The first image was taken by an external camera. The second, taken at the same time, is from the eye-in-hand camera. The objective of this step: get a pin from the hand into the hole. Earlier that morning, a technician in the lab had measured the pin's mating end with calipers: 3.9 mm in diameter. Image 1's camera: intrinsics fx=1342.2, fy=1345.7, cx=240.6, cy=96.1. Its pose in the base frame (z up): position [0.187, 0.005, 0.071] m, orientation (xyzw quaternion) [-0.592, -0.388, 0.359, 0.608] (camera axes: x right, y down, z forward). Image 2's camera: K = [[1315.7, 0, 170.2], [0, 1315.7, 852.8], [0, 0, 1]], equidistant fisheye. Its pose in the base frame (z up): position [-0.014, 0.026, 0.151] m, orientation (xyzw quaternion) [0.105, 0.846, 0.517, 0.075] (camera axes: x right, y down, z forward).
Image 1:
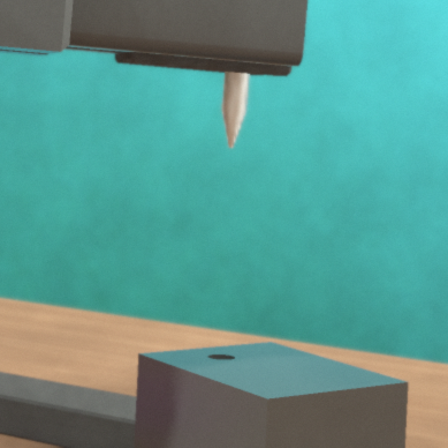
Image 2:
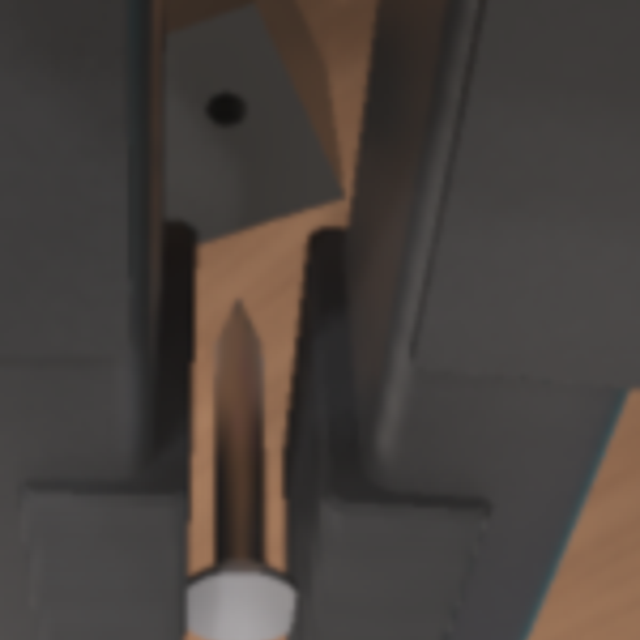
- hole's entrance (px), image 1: (221, 357)
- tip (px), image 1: (230, 147)
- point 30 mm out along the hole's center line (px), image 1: (230, 163)
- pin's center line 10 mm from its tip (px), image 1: (236, 83)
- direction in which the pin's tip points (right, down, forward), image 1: [-0.09, 1.00, 0.00]
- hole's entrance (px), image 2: (226, 109)
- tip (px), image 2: (238, 301)
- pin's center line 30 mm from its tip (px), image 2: (240, 584)
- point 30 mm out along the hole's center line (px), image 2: (230, 284)
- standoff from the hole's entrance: 32.3 mm
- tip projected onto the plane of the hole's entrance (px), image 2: (232, 110)
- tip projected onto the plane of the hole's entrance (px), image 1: (220, 356)
